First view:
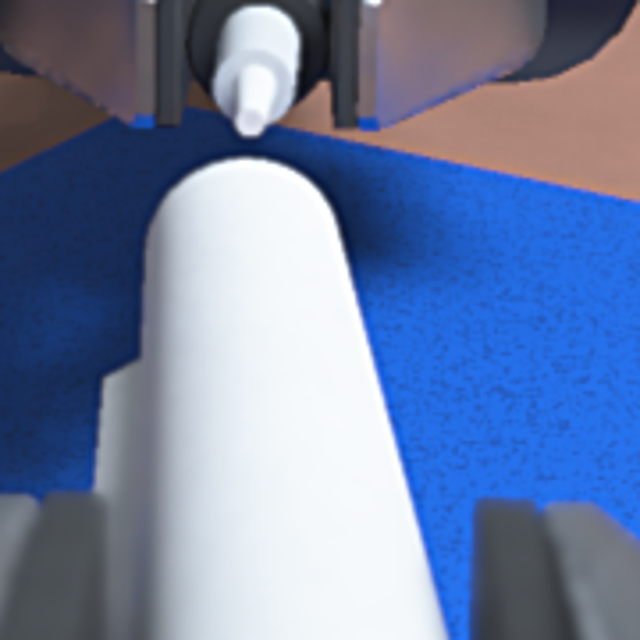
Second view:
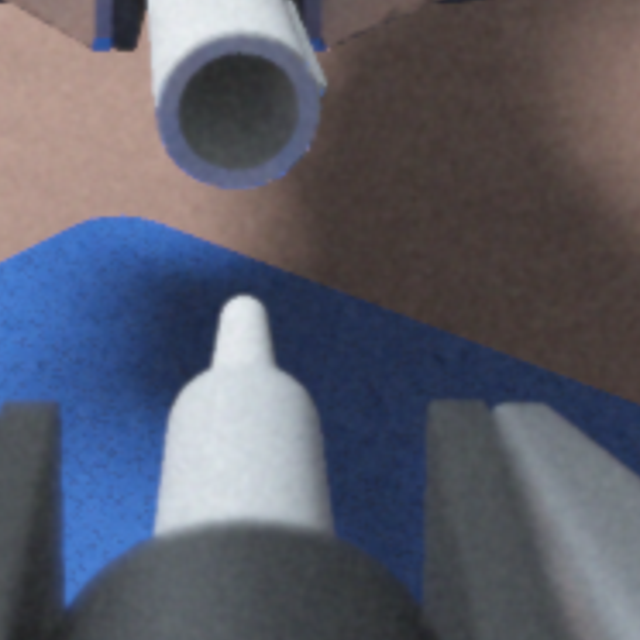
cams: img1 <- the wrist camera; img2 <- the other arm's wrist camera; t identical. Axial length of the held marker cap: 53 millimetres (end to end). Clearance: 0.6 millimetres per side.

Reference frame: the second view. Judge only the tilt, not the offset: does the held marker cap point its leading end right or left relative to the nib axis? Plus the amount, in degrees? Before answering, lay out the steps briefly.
Leading end at (238, 111)
20 mm back along its center line: (219, 26)
If it were straight, that would be at (239, 19)
The difference has a component of 20.0 px left
At about 11.23 px/mm, that's 20.0 / 11.23 = 1.8 mm
Its rear end leans asin(1.8 / 20) = 5° that way, so its leading end points right
Answer: 5° right

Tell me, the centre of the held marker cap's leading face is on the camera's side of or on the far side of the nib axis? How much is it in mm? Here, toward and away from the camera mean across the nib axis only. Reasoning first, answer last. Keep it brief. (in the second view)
The second view: leading end at (238, 111), nib at (244, 317)
The first view: leading end at (242, 250), nib at (250, 121)
Let g be the gap along the axis, d the offset away from the second view's camera, and s the offset to the right in the second view
s ≈ -0.4 mm
In the second view it looks 14.2 mm out along the axis: 0.52 g - 0.85 d = 14.2
In the first view it looks 8.2 mm out along the axis: 0.31 g + 0.95 d + 0.09 s = 8.2
Solving: g = 27.1 mm, d = -0.2 mm
Answer: 0.2 mm to the camera's side

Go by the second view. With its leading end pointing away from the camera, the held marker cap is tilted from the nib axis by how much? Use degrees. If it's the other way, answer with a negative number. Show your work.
Leading end at (238, 111)
20 mm back along its center line: (219, 26)
If it were straight, that would be at (239, 19)
The difference has a component of 6.7 px away from the camera
At about 10.75 px/mm, that's 6.7 / 10.75 = 0.6 mm
Its rear end leans asin(0.6 / 20) = 2° that way, so its leading end points towards the camera
Answer: -2

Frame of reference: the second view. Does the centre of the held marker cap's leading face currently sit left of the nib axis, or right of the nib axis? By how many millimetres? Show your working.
Leading end at (238, 111), nib at (244, 317)
Gap along the axis ≈ 26.9 mm
Pushed straight on, it lands at (236, 313)
Its miss has a component of 7.4 px left
Scale that way ≈ 18.24 px/mm
Offset = 7.4 / 18.24 = 0.4 mm
Answer: 0.4 mm left
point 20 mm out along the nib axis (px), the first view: (240, 212)
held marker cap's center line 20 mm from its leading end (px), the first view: (261, 422)
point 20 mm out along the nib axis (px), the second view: (244, 156)
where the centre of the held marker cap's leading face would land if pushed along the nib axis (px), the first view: (255, 118)
